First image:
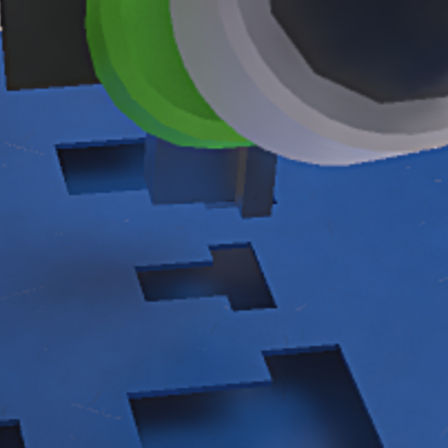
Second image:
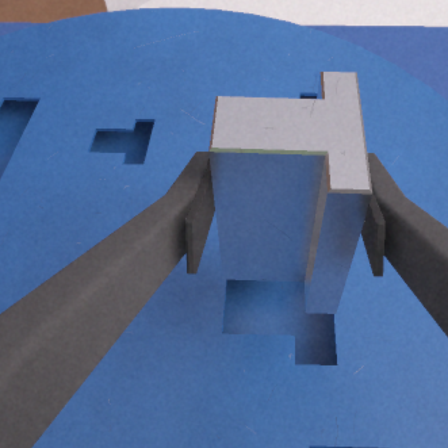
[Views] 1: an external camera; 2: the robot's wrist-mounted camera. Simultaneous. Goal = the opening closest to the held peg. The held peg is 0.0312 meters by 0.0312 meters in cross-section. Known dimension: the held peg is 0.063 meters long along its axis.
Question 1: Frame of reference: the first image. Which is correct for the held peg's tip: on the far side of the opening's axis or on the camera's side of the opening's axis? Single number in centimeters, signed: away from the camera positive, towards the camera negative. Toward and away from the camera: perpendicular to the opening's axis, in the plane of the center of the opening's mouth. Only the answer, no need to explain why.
0.13

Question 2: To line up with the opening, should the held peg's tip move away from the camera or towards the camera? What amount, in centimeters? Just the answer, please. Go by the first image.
0.13 cm towards

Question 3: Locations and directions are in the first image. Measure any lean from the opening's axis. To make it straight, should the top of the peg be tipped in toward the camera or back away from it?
It should be tipped 3 degrees back away from the camera.
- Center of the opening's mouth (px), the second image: [278, 304]
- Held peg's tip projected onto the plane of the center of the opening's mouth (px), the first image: [200, 276]
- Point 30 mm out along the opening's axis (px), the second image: [279, 258]

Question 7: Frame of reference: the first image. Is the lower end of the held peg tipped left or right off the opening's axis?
Left
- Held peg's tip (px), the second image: [278, 257]
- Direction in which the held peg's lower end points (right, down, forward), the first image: [-0.06, 0.78, 0.62]
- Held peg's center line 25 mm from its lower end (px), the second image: [281, 214]
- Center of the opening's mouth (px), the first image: [202, 279]

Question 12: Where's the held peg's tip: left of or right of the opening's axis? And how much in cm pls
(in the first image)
0.03 cm left
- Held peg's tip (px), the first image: [203, 189]
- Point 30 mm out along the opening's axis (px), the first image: [205, 186]
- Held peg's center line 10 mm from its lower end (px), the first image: [206, 158]
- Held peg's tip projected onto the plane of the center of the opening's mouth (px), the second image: [278, 300]
